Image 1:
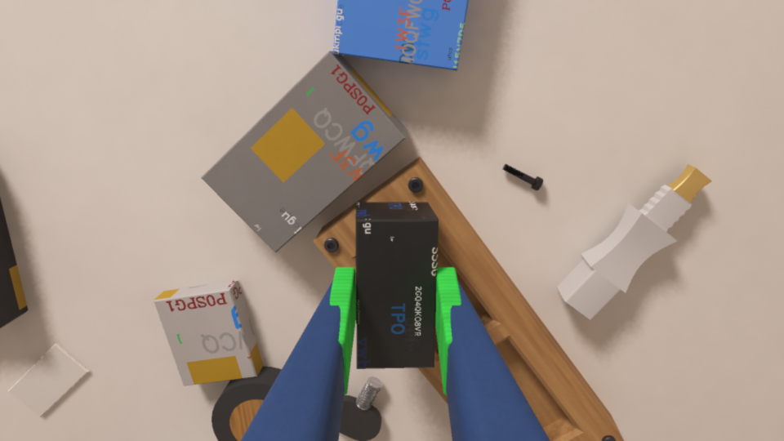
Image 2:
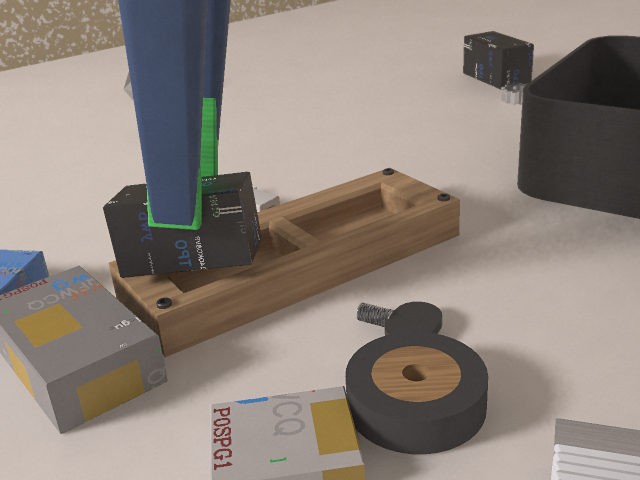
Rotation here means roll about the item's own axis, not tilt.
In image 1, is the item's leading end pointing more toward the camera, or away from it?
Away
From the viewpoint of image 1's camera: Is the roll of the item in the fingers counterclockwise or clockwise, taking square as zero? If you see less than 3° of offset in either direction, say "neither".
neither
